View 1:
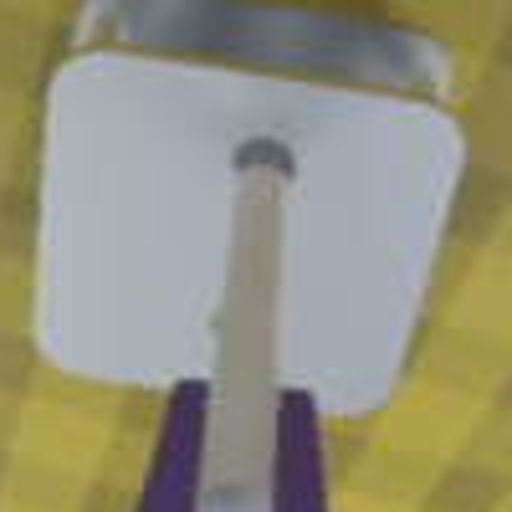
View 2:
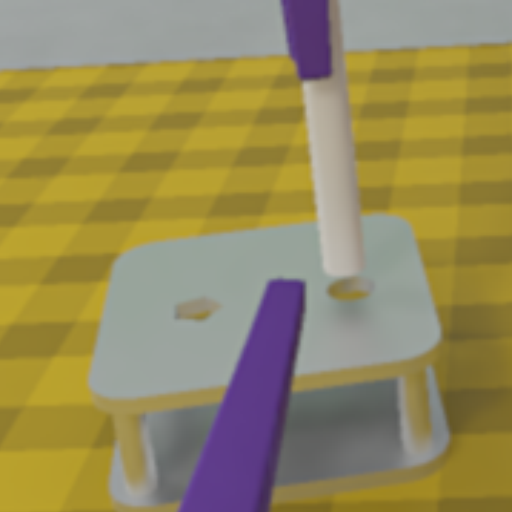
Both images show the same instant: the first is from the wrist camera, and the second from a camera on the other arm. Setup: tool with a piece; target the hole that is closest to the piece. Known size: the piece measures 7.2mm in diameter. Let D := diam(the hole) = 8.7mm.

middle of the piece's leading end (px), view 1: (261,188)
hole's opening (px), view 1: (263,166)
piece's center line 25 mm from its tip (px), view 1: (250,313)
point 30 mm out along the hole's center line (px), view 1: (250,312)
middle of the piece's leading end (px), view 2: (344,266)
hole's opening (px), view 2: (351,288)
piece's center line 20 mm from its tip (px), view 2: (333,160)
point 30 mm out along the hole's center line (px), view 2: (333,128)
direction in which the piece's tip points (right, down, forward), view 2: [0.06, 0.93, 0.35]
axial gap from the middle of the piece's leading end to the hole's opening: 4.4 mm
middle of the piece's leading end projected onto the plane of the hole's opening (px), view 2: (347,289)
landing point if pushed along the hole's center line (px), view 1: (263,170)
